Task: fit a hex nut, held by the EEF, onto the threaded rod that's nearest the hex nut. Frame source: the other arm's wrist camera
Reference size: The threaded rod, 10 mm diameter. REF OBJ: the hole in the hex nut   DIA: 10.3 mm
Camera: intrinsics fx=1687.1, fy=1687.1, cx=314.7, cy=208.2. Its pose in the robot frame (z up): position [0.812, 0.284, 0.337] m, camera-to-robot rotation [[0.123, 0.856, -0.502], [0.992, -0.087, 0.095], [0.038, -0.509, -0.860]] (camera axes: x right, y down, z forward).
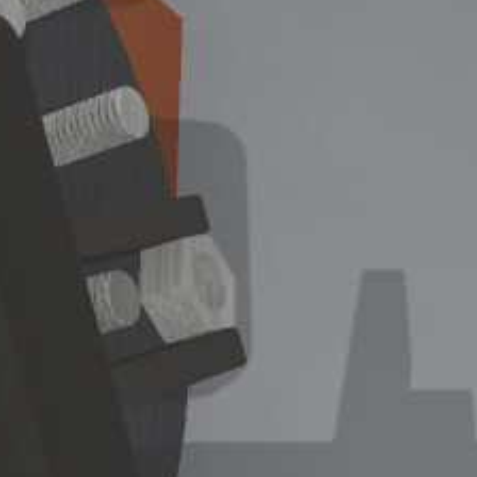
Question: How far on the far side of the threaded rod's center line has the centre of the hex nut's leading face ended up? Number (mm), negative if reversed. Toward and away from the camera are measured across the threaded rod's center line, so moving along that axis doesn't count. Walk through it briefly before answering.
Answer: Leading end at [166, 295], threaded rod at [124, 296]
Gap along the axis ≈ 6.5 mm
Pushed straight on, it lands at [134, 305]
Its miss has a component of 7.1 px to the far side
Scale that way ≈ 3.23 px/mm
Offset = 7.1 / 3.23 = 2.2 mm
Final answer: 2.2
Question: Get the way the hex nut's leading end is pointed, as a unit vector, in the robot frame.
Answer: [-0.06, -0.84, -0.54]
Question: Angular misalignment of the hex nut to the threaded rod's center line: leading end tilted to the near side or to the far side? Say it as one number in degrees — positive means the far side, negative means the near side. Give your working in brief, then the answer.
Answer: Leading end at [166, 295]
10 mm back along its center line: [216, 279]
If it were straight, that would be at [216, 280]
The difference has a component of 0.8 px to the far side
At about 3.01 px/mm, that's 0.8 / 3.01 = 0.3 mm
Its tail end leans asin(0.3 / 10) = 2° that way, so its leading end points to the near side
Final answer: -2
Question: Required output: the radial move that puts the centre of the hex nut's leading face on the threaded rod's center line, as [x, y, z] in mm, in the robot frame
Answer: [-0.5, -1.5, 2.4]
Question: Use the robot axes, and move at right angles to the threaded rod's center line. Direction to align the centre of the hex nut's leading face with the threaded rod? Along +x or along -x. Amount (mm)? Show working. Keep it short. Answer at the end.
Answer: Move toward the bottom of the picture ≈ -1.8 mm, along [0.87, 0.20, -0.46]
Move to the far side ≈ -2.2 mm, along [-0.49, 0.51, -0.70]
x: -1.8 × 0.87 + -2.2 × -0.49 = -0.5 mm
Final answer: 0.5 mm -x
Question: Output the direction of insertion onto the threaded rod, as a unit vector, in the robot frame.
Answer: [-0.09, -0.83, -0.54]
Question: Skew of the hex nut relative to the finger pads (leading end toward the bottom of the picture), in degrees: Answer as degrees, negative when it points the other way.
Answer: 2
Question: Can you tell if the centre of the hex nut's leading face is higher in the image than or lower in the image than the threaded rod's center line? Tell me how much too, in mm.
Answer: 1.8 mm lower
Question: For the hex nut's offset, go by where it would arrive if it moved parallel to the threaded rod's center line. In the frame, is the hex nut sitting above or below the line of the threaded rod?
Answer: Below
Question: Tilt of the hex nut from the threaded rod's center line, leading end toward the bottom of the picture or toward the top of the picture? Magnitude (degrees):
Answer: 1 degree down
